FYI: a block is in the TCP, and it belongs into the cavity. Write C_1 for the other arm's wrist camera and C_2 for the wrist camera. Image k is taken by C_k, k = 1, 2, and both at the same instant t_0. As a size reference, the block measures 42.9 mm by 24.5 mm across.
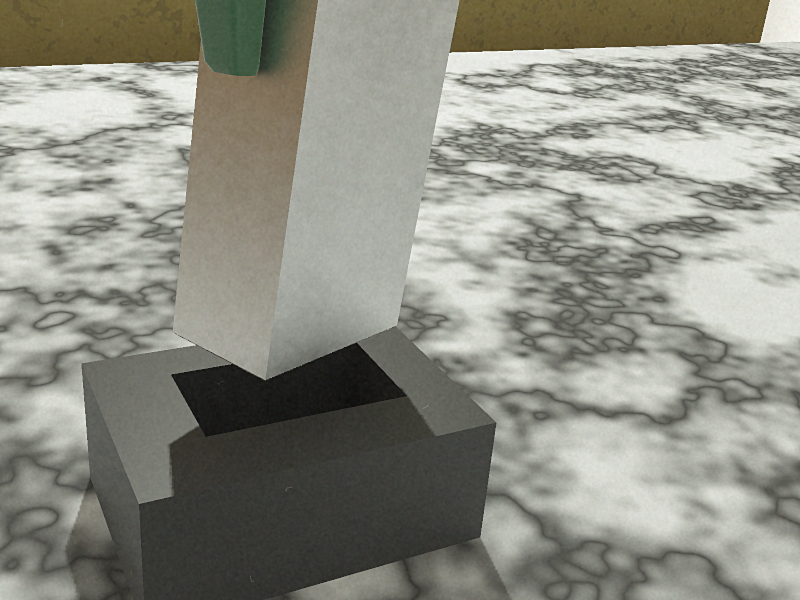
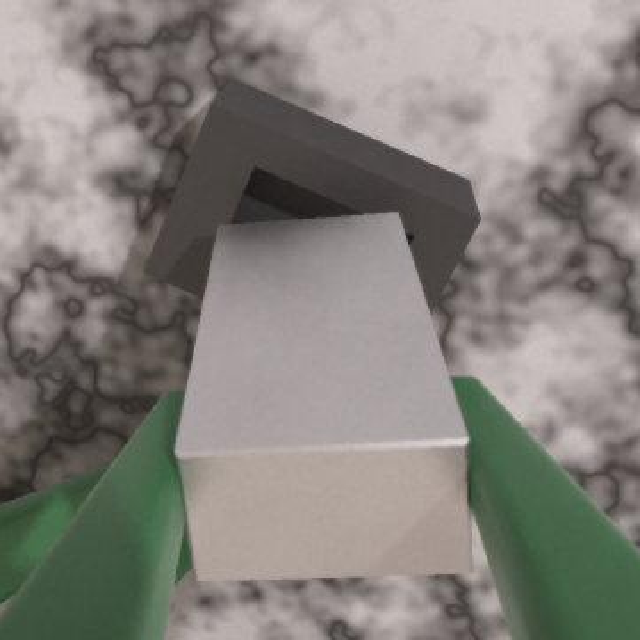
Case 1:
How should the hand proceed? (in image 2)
Tilt the block's rear end 7 degrees left, pivoting on its tip. Turn it 28 degrees clockwise, as seen from its rear end. Then slide it straight in.
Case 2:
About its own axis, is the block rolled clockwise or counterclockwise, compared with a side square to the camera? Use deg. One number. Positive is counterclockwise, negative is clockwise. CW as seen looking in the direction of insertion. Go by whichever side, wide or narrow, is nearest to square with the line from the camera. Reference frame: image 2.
2
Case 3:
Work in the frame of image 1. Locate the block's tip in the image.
(290, 331)
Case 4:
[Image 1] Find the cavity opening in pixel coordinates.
(288, 385)
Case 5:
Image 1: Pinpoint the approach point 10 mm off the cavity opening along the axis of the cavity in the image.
(289, 343)
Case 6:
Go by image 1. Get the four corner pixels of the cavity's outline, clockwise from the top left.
(170, 374), (357, 342), (407, 396), (205, 436)
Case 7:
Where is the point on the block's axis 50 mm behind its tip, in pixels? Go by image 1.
(326, 92)
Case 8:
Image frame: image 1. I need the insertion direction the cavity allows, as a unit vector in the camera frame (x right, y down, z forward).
[-0.08, 0.90, 0.42]
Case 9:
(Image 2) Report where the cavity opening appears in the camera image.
(314, 242)
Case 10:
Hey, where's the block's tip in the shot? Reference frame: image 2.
(311, 263)
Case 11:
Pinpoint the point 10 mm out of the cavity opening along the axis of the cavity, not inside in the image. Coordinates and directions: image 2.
(311, 259)
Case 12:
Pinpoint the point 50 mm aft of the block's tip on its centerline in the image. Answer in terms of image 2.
(318, 390)
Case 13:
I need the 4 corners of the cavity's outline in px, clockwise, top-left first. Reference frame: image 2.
(254, 166), (414, 236), (373, 317), (219, 248)
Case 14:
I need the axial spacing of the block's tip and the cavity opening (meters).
0.0129 m
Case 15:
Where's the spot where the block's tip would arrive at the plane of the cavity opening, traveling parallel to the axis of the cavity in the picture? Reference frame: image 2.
(315, 242)
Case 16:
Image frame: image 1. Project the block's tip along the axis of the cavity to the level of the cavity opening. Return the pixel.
(289, 384)
